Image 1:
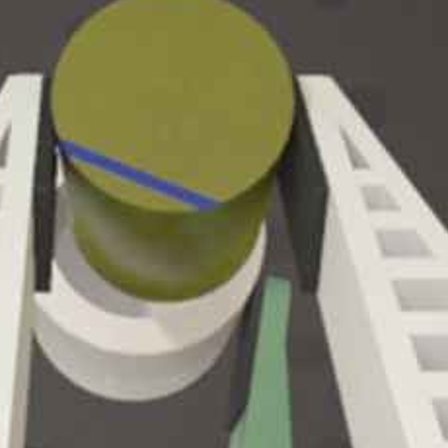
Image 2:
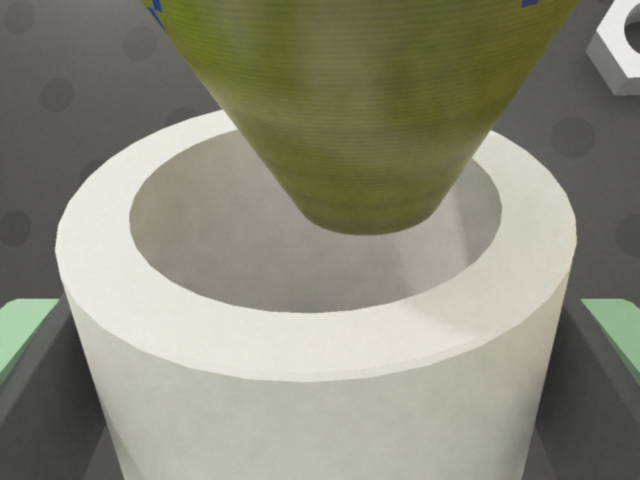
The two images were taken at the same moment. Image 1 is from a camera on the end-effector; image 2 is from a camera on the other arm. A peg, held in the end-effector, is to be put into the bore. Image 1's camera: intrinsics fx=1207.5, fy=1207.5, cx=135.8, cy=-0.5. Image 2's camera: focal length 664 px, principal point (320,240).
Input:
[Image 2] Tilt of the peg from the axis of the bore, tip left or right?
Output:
Right

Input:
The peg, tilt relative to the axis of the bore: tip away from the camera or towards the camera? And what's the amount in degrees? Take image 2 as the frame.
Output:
Towards, 1 degree

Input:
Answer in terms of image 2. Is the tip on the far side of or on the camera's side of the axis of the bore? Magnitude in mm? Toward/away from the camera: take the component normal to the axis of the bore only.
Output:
Camera's side, 1.9 mm

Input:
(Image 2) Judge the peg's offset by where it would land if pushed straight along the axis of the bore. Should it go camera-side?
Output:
No.

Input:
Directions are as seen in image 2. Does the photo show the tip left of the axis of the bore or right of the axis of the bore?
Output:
Right

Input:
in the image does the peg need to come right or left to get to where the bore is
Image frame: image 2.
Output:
left

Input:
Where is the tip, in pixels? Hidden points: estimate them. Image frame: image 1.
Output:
(163,241)

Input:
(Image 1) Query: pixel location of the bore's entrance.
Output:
(140,226)

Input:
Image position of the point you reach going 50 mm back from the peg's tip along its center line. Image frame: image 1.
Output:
(170,132)

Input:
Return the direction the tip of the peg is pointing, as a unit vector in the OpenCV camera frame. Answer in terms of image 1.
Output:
[0.00, 0.48, 0.88]

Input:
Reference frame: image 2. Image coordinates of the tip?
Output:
(368,196)

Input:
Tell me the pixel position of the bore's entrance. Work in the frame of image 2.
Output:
(314,193)

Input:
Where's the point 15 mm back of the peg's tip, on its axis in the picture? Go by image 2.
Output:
(363,18)

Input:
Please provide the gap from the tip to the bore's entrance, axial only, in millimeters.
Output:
0.7 mm

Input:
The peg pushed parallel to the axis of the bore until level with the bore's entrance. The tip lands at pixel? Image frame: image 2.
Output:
(368,204)

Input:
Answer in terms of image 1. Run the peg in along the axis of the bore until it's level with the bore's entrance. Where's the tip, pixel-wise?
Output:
(163,242)

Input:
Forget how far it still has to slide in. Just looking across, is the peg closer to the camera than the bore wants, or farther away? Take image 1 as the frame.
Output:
closer

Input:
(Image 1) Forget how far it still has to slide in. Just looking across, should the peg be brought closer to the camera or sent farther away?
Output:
farther away
